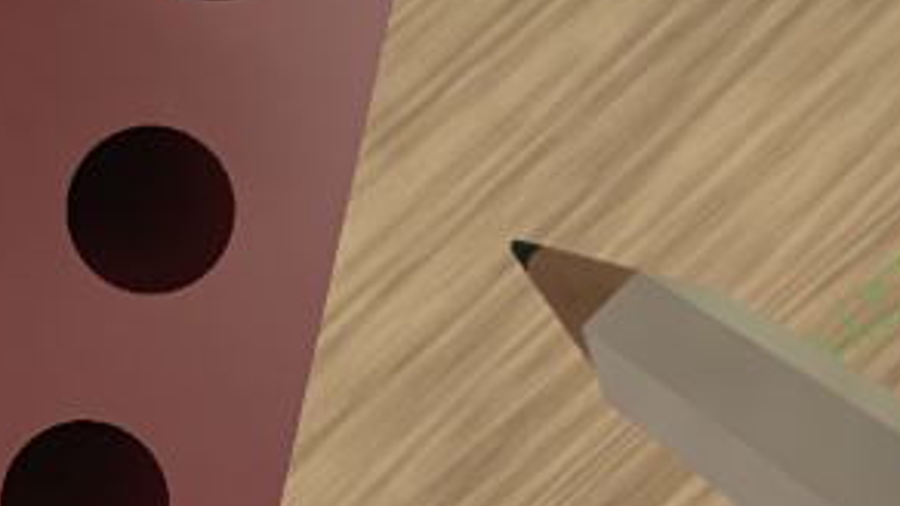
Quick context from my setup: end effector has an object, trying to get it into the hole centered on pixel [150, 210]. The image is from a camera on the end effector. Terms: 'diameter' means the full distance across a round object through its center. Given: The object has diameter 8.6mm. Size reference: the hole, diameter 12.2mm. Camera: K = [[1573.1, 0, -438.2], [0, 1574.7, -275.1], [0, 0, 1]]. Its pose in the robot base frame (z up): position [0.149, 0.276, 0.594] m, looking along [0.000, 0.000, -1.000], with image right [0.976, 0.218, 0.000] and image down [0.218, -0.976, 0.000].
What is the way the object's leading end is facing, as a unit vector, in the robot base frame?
[0.03, 0.06, -1.00]
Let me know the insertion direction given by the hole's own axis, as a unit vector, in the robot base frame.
[0.00, 0.00, -1.00]
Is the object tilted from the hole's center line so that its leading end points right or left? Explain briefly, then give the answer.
Leading end at (516, 246)
20 mm back along its center line: (738, 397)
If it were straight, that would be at (757, 377)
The difference has a component of 18.5 px left
At about 19.85 px/mm, that's 18.5 / 19.85 = 0.9 mm
Its tail end leans asin(0.9 / 20) = 3° that way, so its leading end points right
=> Right
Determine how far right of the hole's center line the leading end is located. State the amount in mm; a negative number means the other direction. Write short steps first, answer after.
Leading end at (516, 246), hole at (150, 210)
Gap along the axis ≈ 13.1 mm
Pushed straight in, it lands at (405, 185)
Its miss has a component of 254.4 px right
Scale that way ≈ 14.0 px/mm
Offset = 254.4 / 14.0 = 18.2 mm
=> 18.2
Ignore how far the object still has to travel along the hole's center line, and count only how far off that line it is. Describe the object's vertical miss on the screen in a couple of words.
Too far up
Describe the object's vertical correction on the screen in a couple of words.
Move it down
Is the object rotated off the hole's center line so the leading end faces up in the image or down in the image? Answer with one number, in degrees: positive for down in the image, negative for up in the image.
-3
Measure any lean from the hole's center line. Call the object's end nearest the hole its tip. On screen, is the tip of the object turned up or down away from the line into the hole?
up
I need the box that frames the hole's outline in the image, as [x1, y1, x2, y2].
[66, 125, 235, 294]
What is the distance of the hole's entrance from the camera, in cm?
12.5 cm
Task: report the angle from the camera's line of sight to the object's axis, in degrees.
34
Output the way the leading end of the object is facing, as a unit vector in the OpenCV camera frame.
[0.05, -0.05, 1.00]
